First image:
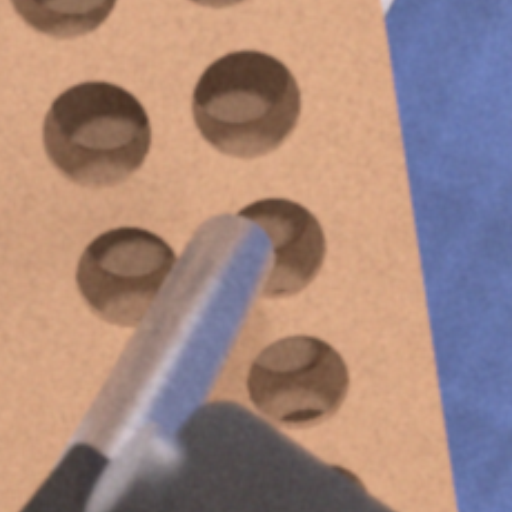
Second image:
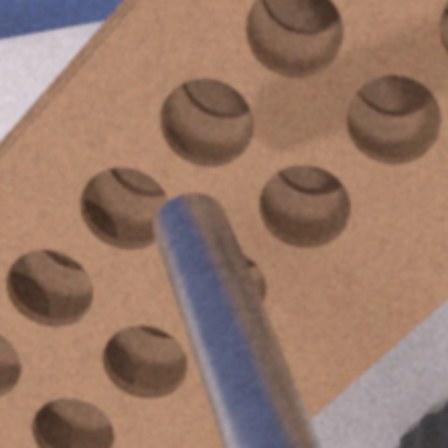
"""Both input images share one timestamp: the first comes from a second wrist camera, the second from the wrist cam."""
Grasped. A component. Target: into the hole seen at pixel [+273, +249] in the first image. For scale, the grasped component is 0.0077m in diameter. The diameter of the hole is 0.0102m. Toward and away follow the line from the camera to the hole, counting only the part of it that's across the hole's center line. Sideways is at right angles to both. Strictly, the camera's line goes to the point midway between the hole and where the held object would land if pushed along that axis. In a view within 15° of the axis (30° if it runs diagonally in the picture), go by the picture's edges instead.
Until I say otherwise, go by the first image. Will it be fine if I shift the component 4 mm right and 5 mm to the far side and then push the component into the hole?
No. Tilt the component's tail end 20 degrees right and 8 degrees to the near side, pivoting on its tip. Then make that move, and slide it straight in.
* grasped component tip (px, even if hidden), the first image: (233, 250)
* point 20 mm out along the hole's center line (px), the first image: (291, 319)
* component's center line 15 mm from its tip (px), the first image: (186, 337)
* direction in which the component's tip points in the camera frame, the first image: [0.27, -0.53, 0.80]
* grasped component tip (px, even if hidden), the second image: (189, 222)
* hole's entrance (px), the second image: (206, 123)
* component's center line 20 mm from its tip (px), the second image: (232, 339)
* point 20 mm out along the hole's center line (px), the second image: (176, 202)
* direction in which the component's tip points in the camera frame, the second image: [-0.29, -0.57, 0.77]
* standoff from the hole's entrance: 12 mm
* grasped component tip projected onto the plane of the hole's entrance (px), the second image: (206, 173)
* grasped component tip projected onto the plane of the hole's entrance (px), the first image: (226, 212)
